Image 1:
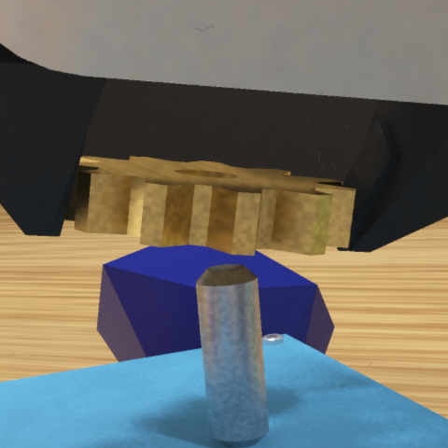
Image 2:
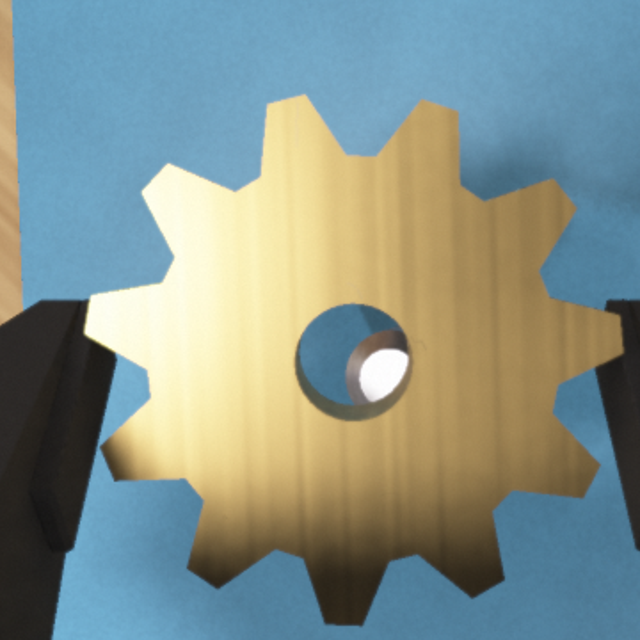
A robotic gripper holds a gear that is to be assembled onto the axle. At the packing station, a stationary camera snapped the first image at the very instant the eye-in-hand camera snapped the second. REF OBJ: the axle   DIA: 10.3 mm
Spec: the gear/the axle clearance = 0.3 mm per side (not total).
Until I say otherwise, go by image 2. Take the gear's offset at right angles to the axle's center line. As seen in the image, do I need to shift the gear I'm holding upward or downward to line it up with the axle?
downward

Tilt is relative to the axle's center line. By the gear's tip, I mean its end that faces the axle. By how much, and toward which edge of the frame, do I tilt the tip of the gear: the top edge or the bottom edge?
2° toward the bottom edge

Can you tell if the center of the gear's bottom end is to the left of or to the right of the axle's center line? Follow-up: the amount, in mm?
3 mm left

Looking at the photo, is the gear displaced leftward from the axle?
Yes

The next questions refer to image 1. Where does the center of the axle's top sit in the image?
(225, 267)

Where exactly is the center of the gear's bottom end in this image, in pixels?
(201, 228)

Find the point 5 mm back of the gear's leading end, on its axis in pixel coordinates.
(204, 199)

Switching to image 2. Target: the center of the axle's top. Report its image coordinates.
(389, 379)

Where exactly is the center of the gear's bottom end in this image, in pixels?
(353, 351)

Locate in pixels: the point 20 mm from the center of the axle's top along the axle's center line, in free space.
(354, 402)

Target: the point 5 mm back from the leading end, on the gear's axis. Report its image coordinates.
(353, 357)

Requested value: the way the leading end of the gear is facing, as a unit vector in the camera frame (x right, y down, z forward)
[0.00, -0.06, 1.00]

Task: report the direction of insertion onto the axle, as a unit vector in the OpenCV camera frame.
[0.19, -0.02, 0.98]

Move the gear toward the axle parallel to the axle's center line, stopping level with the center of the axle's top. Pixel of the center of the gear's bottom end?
(365, 347)

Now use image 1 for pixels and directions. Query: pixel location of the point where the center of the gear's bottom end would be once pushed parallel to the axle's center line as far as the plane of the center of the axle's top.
(204, 266)

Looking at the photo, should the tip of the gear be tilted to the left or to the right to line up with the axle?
To the right.

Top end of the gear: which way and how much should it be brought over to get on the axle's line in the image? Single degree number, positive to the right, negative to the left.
-11°
